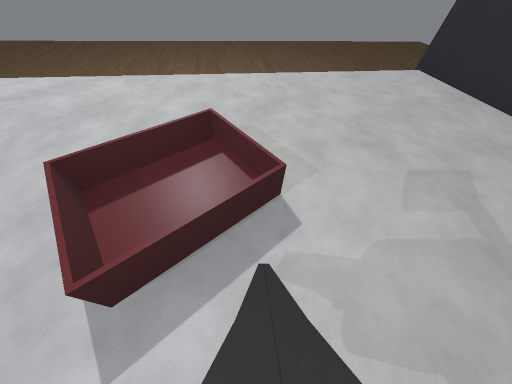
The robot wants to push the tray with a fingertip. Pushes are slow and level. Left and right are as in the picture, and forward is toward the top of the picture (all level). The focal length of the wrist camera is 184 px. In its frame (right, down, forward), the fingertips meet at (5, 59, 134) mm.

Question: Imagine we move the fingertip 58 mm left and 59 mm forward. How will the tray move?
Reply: It slides along with almost no turn.

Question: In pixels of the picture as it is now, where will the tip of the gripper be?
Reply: (198, 204)
